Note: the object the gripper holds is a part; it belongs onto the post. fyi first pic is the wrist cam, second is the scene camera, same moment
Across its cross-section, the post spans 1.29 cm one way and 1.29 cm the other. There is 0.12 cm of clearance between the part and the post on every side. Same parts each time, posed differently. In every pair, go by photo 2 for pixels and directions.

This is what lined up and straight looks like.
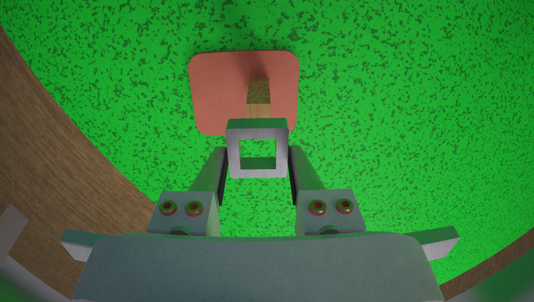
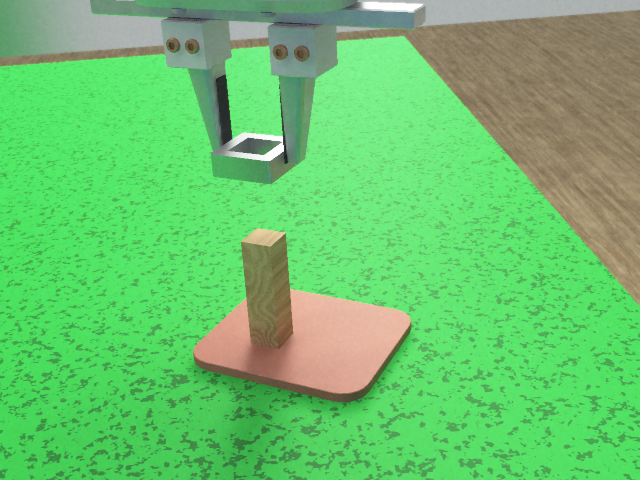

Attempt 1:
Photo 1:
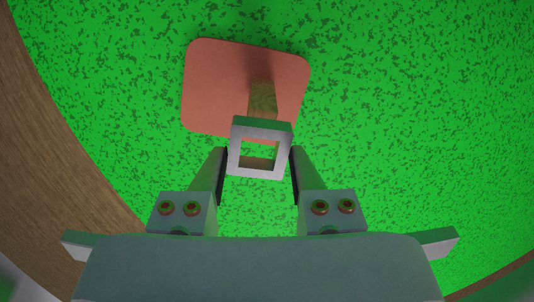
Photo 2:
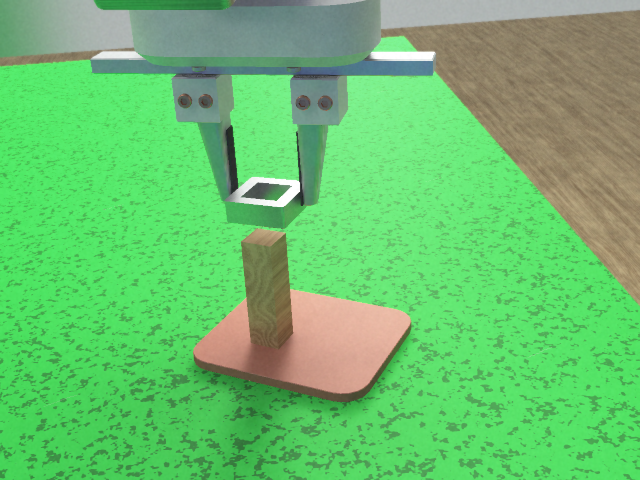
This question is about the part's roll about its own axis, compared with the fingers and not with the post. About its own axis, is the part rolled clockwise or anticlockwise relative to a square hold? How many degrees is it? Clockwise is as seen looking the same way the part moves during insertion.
Clockwise, 10 degrees

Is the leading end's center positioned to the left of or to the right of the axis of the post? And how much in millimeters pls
Right, 3 mm

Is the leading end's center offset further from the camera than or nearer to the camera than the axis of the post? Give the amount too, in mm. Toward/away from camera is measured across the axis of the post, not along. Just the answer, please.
Further, 5 mm

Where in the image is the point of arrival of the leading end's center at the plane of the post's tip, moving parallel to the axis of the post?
(270, 231)

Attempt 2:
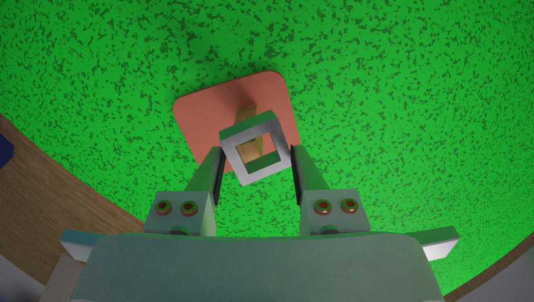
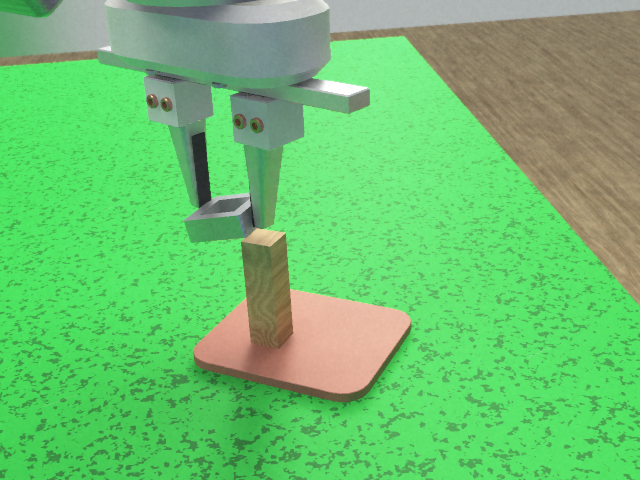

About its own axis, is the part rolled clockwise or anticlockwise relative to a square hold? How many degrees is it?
Anticlockwise, 19 degrees

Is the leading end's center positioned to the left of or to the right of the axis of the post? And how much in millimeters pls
Left, 11 mm

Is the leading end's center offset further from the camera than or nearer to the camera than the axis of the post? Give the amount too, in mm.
Nearer, 4 mm

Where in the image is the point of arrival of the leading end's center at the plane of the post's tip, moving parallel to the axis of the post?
(234, 244)

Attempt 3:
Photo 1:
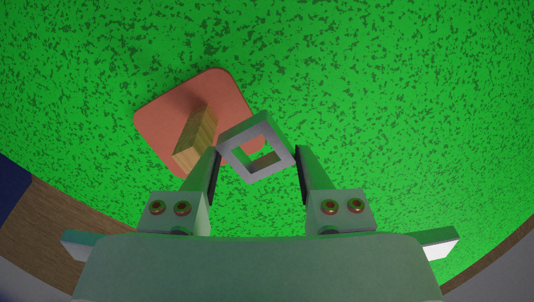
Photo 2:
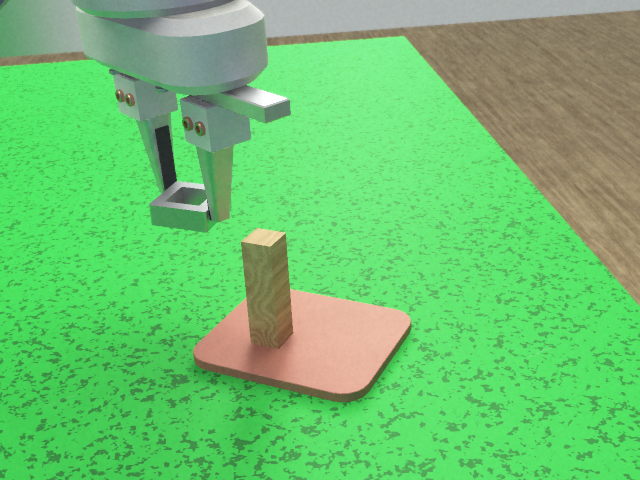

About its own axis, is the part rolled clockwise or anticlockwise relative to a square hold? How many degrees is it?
Anticlockwise, 31 degrees

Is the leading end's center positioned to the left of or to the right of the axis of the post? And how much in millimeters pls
Left, 27 mm

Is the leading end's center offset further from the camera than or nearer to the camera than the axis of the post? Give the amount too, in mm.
Further, 22 mm

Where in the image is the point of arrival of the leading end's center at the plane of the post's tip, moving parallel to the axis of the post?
(192, 221)

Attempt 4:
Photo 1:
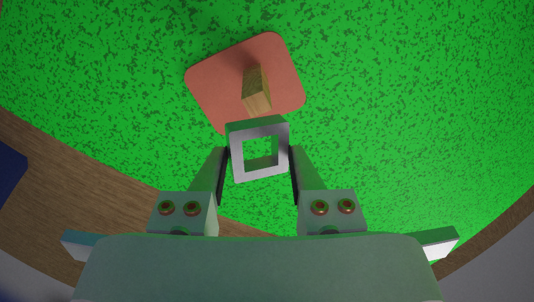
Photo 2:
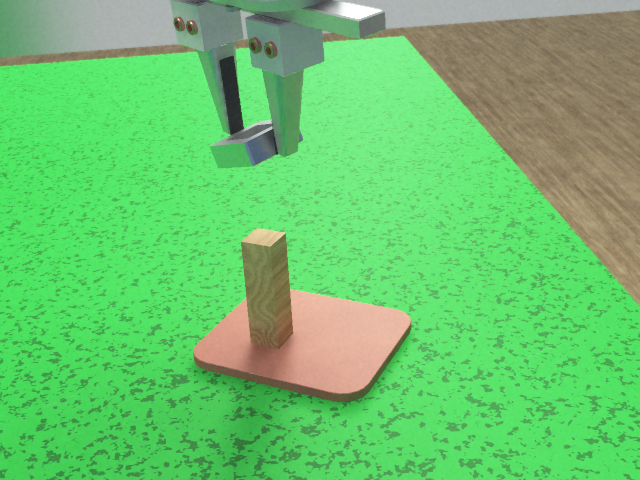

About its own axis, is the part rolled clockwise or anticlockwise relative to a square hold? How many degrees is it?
Anticlockwise, 1 degree

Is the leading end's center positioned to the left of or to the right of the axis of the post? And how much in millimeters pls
Right, 2 mm

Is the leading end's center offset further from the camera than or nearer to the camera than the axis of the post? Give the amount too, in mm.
Nearer, 1 mm

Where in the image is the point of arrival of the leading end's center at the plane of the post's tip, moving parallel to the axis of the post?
(267, 237)
